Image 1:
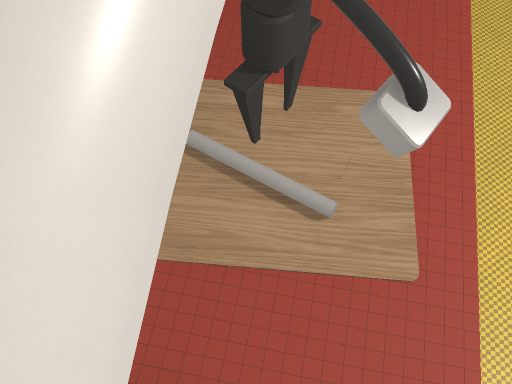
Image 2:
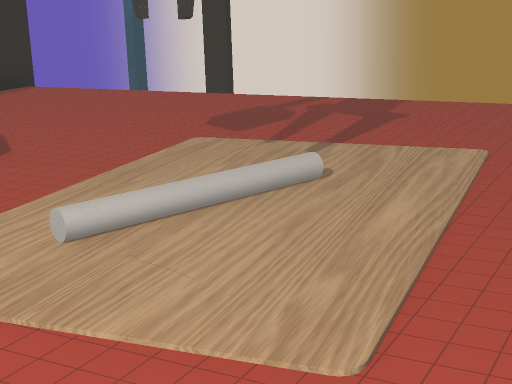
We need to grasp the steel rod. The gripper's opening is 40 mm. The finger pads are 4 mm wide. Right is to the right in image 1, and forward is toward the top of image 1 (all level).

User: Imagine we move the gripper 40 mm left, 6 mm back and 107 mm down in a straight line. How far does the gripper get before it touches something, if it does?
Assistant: About 95 mm
